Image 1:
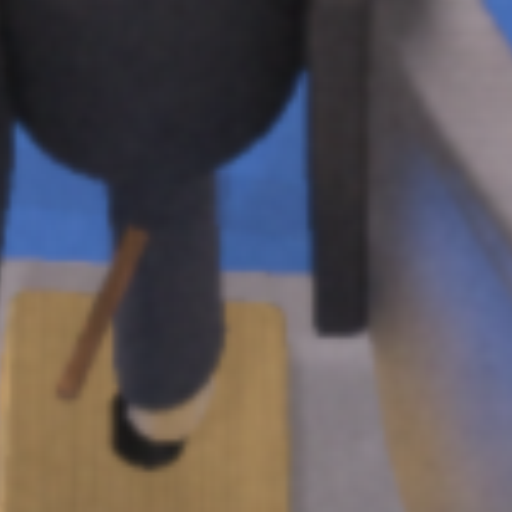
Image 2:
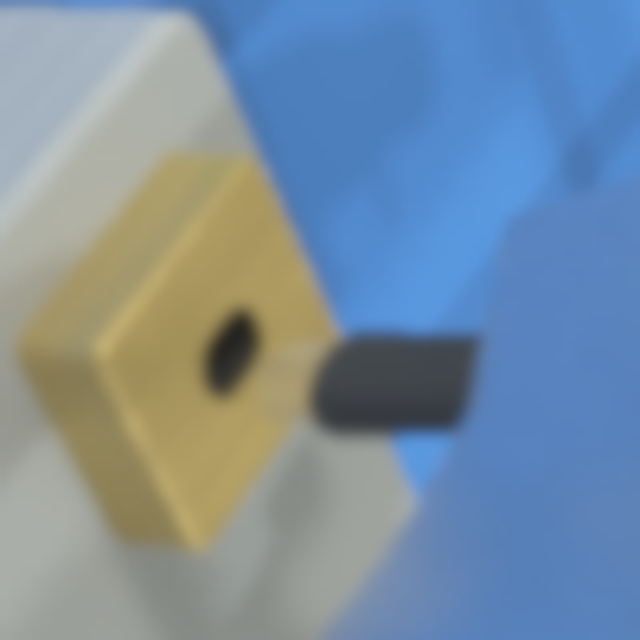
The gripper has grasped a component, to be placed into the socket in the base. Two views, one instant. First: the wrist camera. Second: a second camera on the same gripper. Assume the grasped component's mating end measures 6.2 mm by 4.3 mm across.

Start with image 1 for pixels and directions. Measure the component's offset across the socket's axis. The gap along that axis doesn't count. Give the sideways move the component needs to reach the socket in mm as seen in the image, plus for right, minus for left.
-1.1 mm

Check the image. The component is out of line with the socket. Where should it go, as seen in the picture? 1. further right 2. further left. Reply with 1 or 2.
2

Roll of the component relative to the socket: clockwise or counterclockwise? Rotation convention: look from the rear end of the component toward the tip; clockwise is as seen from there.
Clockwise

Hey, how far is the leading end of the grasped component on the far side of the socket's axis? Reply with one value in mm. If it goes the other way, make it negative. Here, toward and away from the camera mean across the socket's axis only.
-0.9

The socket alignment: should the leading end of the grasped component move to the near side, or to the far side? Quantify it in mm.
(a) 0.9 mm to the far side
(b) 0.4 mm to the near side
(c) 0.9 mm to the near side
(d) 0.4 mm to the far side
a

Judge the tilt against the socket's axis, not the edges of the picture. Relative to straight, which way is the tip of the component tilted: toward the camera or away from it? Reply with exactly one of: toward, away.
away
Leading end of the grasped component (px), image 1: (173, 397)
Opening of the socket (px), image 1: (148, 423)
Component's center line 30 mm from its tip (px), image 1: (157, 89)
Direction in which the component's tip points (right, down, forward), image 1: [-0.07, 0.67, 0.74]
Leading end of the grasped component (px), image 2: (288, 382)
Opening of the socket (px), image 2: (231, 353)
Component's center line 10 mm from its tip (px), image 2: (413, 384)
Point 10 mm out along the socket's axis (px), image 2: (367, 365)
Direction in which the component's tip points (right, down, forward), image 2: [-0.84, 0.02, 0.54]
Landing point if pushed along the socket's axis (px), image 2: (228, 376)
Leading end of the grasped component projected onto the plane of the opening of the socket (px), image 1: (163, 439)

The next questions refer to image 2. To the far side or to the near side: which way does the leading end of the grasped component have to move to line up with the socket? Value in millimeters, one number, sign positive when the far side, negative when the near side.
0.1
